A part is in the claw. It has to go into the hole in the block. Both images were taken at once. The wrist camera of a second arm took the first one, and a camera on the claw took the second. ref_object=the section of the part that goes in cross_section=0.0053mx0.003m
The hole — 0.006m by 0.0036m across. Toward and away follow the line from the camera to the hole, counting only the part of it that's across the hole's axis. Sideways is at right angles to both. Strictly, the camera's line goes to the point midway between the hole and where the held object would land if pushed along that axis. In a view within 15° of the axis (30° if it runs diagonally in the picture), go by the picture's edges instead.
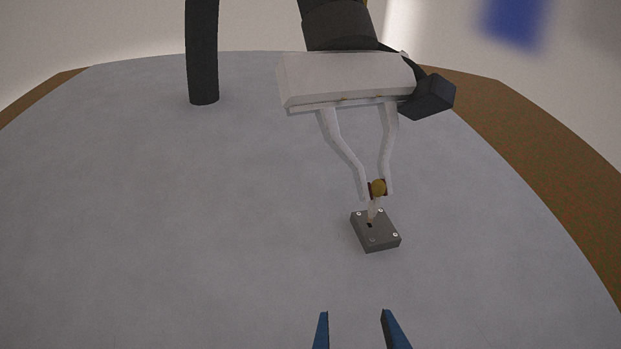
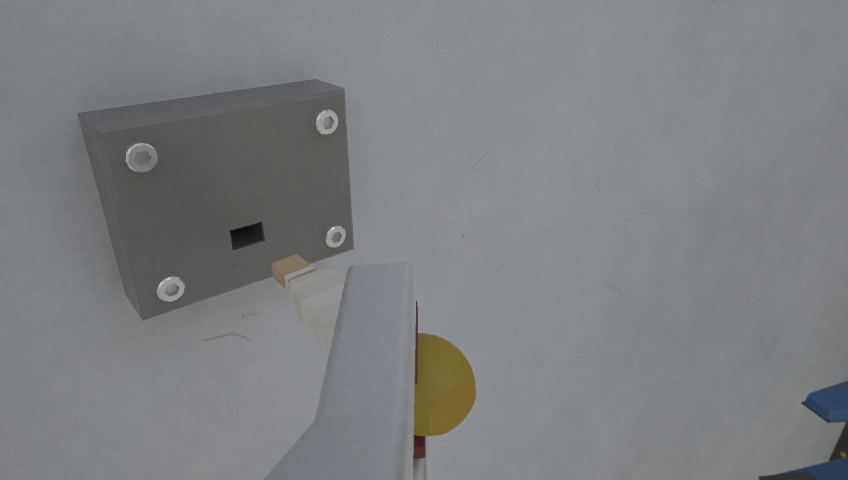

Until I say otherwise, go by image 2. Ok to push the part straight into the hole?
No. Tilt the part's tail end 2 degrees closer to the camera, pivoting on its tip. Turn it 2 degrees clockwise, as seen from its tail end. Move the part 4.3 mm closer to the camera. Then guide it straight in.
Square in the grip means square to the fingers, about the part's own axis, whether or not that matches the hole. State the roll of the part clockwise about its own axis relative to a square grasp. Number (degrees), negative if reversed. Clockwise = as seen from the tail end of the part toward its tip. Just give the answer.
5
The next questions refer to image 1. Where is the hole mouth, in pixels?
[369, 225]
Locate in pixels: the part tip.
[369, 221]
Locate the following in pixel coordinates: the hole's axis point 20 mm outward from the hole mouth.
[374, 210]
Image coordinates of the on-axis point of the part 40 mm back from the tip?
[377, 188]
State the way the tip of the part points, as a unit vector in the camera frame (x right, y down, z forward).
[-0.04, 0.79, 0.61]
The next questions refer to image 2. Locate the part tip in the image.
[284, 264]
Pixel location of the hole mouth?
[247, 235]
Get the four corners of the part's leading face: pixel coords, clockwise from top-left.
[271, 263], [294, 254], [296, 266], [273, 275]
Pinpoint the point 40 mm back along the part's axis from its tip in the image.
[420, 381]
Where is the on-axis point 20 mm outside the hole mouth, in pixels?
[297, 276]
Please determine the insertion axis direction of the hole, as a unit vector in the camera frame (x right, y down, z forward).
[-0.62, -0.35, 0.70]
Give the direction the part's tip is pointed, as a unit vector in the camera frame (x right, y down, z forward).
[-0.63, -0.38, 0.67]
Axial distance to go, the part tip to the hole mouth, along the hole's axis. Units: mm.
9.0 mm
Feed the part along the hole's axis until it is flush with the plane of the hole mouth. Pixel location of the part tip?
[262, 247]
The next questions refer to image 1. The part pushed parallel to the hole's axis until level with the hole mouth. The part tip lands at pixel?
[367, 227]
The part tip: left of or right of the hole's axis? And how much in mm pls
left, 1.2 mm
